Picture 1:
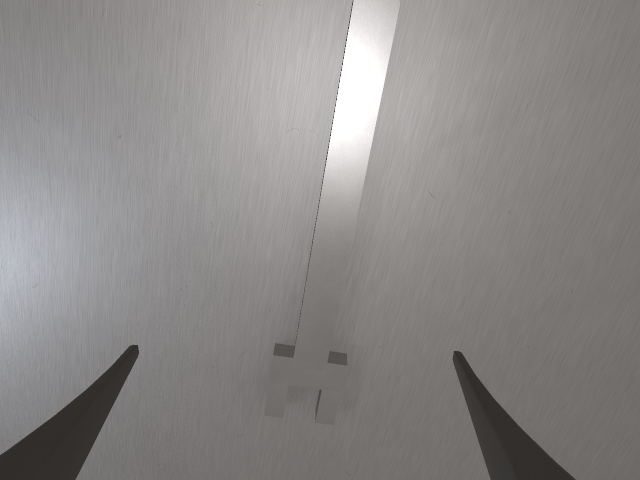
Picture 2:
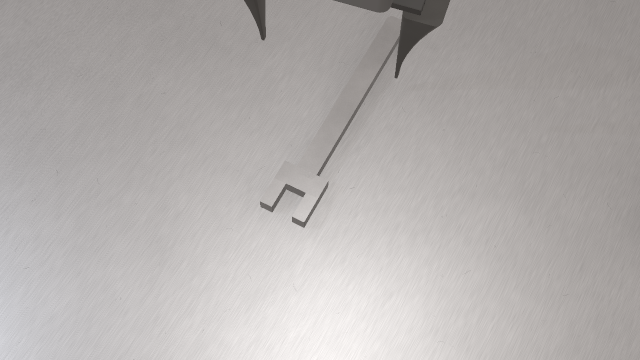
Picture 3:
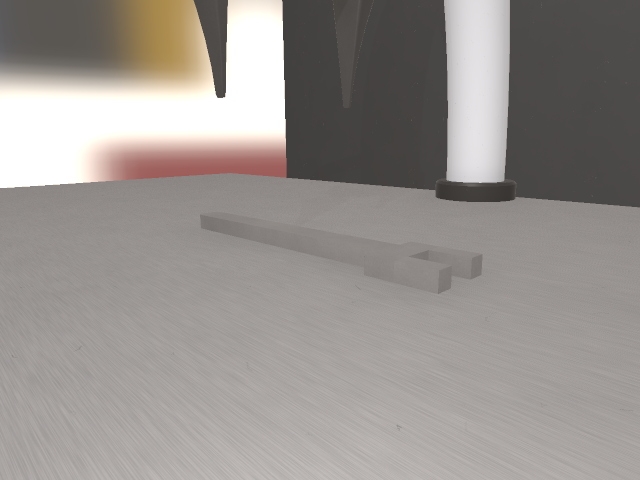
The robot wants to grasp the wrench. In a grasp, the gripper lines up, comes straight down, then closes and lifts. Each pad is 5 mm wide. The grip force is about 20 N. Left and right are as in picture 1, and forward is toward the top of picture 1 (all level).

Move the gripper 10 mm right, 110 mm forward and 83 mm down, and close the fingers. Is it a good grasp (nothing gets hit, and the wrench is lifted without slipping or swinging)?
No.

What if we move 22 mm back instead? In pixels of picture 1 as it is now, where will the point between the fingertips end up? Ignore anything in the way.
(296, 401)

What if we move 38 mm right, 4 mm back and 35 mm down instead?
(393, 311)
